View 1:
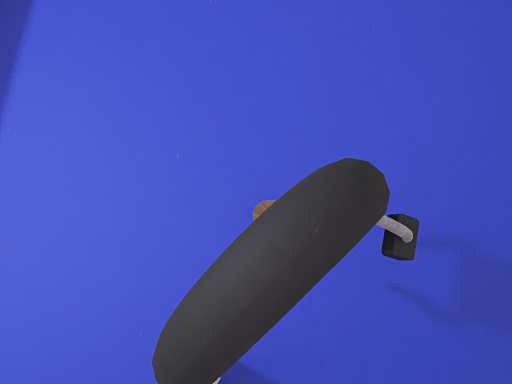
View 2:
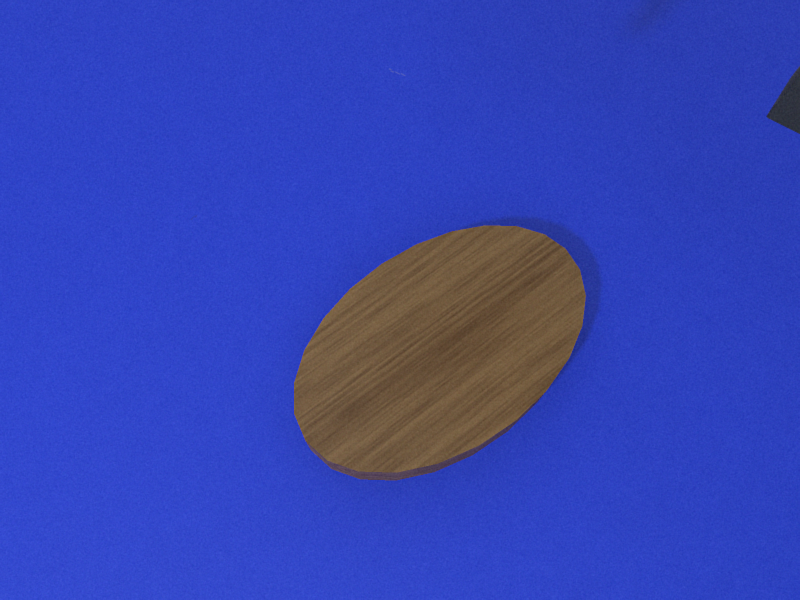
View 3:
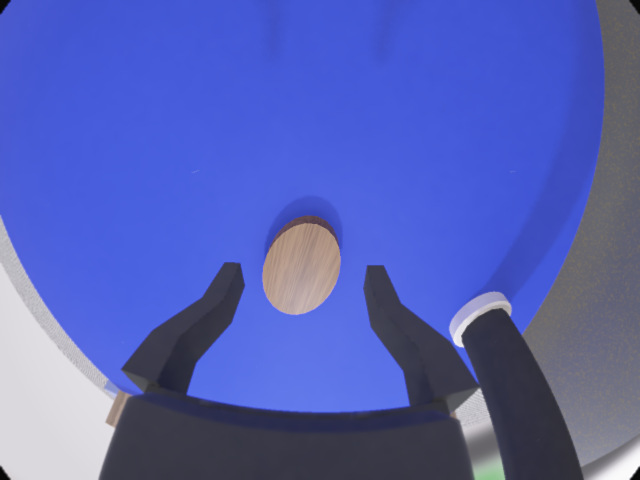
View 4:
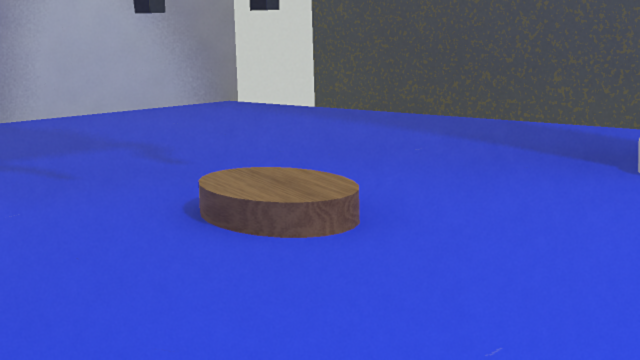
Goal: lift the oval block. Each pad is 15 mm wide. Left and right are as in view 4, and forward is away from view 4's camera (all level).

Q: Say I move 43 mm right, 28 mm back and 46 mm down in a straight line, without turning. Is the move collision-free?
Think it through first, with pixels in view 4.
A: Path of the gripper's tip: [209, 11] to [299, 108]
Height above the table: 91 mm to 45 mm
Nothing is in the way.
Answer: Yes.
